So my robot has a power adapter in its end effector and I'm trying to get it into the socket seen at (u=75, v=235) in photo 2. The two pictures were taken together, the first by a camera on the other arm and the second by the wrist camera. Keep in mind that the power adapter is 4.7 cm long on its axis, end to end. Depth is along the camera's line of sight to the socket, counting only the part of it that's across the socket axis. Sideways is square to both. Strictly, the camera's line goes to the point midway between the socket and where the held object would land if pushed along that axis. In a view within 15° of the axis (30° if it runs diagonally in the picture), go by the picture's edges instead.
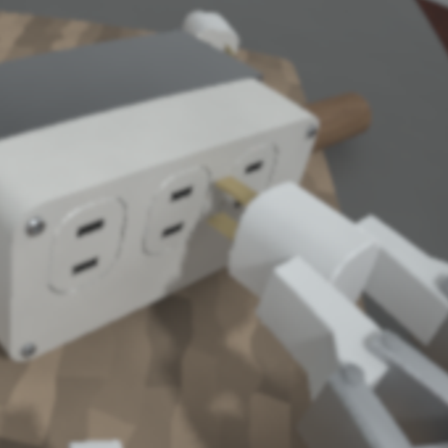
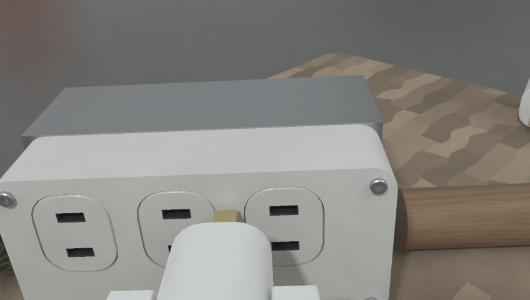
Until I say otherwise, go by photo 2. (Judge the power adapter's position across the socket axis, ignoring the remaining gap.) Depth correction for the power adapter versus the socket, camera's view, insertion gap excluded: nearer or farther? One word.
farther

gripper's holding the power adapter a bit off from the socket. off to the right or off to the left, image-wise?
to the right

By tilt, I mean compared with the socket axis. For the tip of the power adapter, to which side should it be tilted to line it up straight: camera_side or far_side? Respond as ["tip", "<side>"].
["tip", "camera_side"]
